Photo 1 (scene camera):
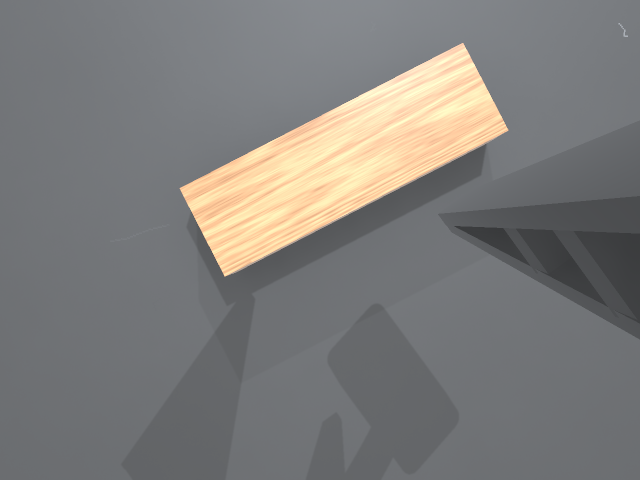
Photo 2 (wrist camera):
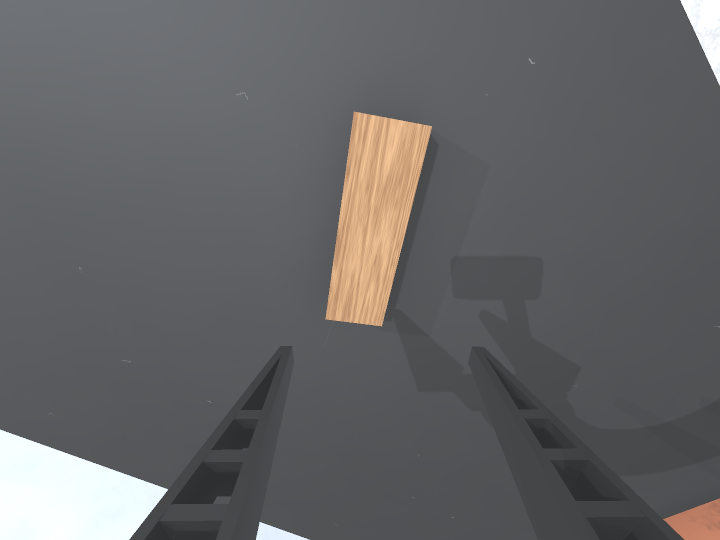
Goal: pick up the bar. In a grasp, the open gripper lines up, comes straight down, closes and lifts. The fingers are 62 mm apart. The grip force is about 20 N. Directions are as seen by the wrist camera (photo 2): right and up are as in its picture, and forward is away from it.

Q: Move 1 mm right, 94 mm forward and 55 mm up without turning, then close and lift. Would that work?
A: Yes.

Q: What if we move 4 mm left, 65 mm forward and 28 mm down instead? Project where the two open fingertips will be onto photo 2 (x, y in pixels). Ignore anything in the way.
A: [312, 370] and [420, 370]

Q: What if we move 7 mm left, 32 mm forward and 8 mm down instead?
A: [293, 351] and [427, 351]

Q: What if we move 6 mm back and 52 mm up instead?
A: [287, 200] and [475, 202]

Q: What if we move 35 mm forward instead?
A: [310, 332] and [442, 333]
